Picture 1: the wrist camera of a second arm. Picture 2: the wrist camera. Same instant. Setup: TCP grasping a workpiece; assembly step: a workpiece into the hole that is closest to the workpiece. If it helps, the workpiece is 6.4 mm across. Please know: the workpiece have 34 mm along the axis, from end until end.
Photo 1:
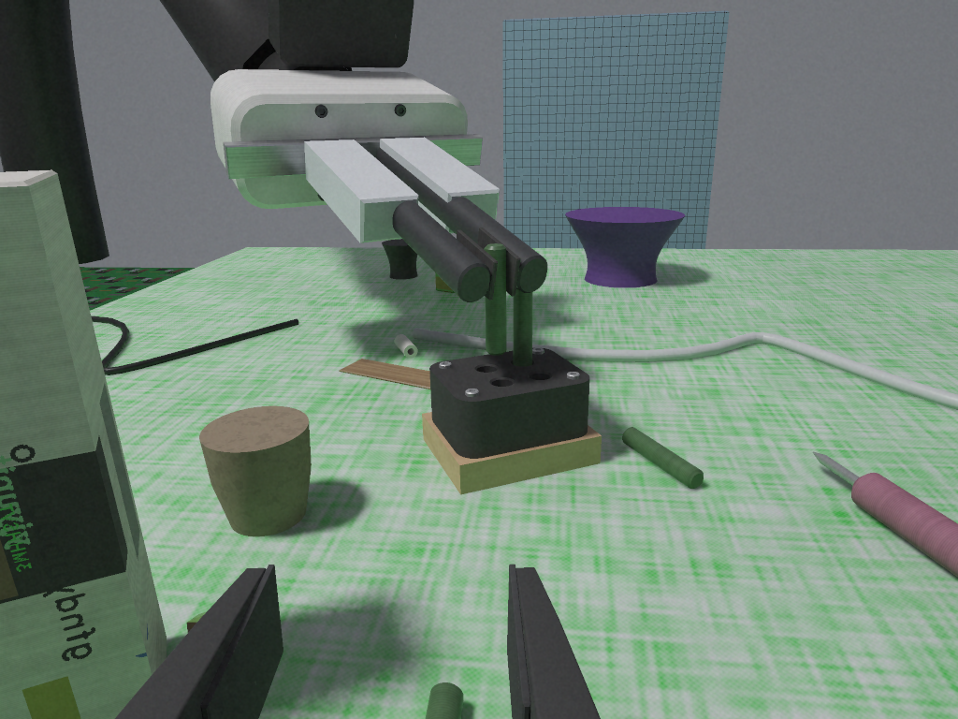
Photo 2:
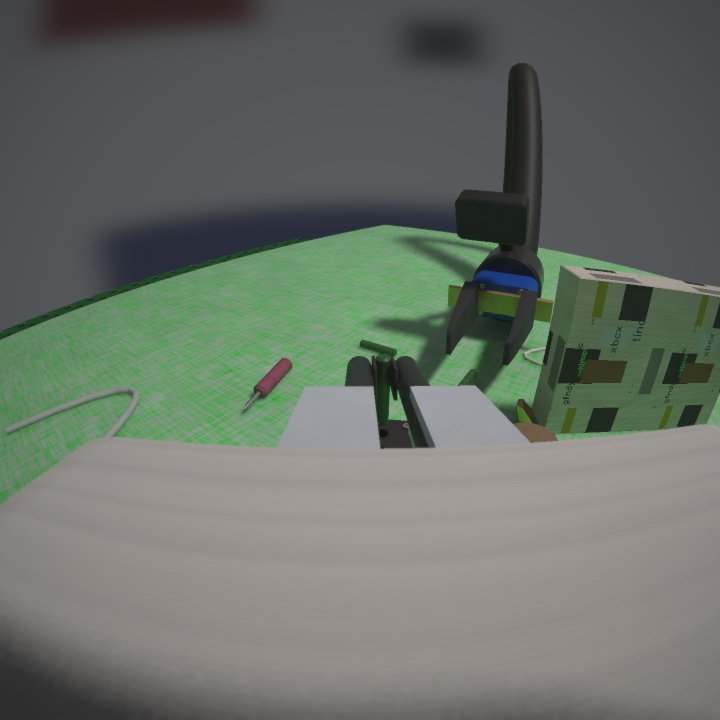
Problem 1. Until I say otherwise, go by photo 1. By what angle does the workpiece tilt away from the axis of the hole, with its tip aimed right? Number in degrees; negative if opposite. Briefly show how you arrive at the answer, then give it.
Tip at (496, 352)
30 mm back along its center line: (495, 257)
If it were straight, that would be at (495, 257)
The difference has a component of 0.1 px right
At about 3.38 px/mm, that's 0.1 / 3.38 = 0.0 mm
Its top leans asin(0.0 / 30) = 0° that way
Answer: 0
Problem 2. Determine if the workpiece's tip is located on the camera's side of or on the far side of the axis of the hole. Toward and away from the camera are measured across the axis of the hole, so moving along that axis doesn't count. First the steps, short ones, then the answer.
Photo 1: tip at (496, 352), hole at (502, 381)
Photo 2: tip at (381, 423), hole at (380, 432)
Let g be the gap along the axis, d the offset away from photo 1's camera, and s the offset to the right in photo 1
s ≈ -1.8 mm
In photo 1 it looks 9.0 mm out along the axis: 0.93 g + 0.38 d = 9.0
In photo 2 it looks 4.2 mm out along the axis: 0.79 g - 0.55 d + 0.27 s = 4.2
Solving: g = 8.3 mm, d = 3.4 mm
Answer: far side
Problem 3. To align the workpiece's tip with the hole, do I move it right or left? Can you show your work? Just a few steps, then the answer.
Tip at (496, 352), hole at (502, 381)
Gap along the axis ≈ 8.3 mm
Pushed straight in, it lands at (496, 377)
Its miss has a component of 5.7 px left
Scale that way ≈ 3.19 px/mm
Offset = 5.7 / 3.19 = 1.8 mm
Answer: right
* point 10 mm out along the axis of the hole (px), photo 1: (501, 351)
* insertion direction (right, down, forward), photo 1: [0.02, 0.94, 0.35]
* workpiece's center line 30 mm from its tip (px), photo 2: (383, 364)
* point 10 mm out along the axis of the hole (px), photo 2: (381, 415)
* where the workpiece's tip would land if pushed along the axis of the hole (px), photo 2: (380, 437)
